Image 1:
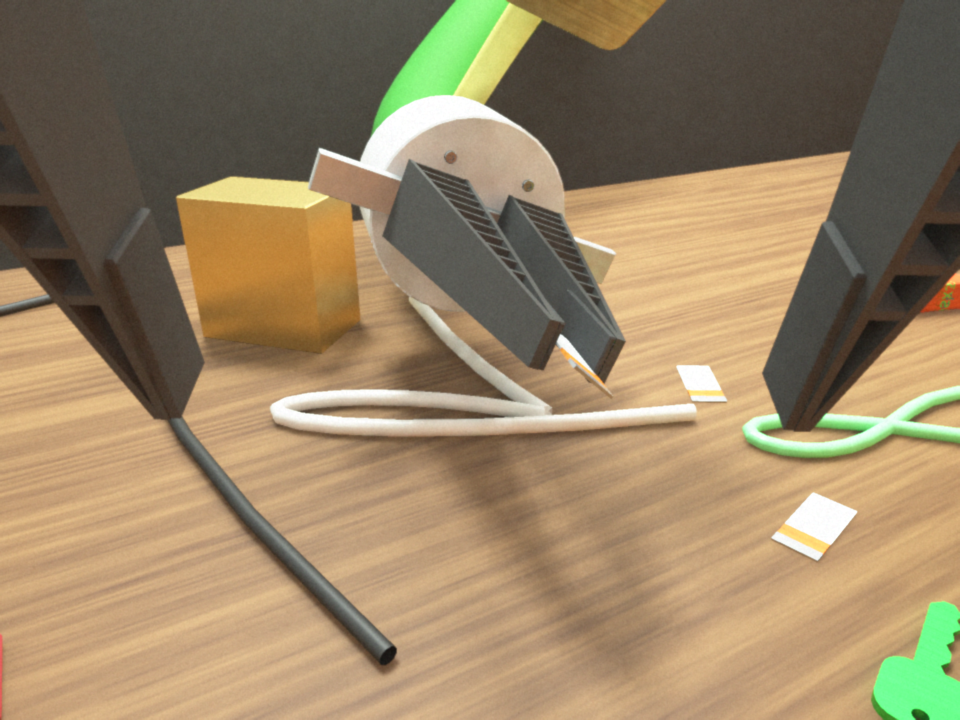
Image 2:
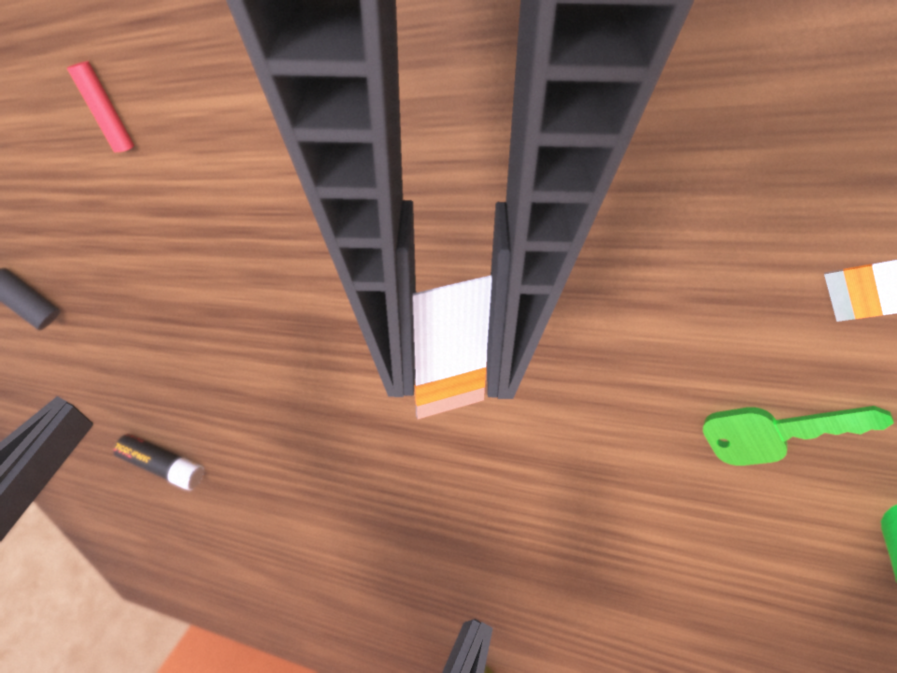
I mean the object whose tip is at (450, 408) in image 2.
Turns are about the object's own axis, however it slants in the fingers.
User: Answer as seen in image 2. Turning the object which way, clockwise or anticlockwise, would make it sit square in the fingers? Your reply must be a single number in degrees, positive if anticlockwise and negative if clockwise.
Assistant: -22
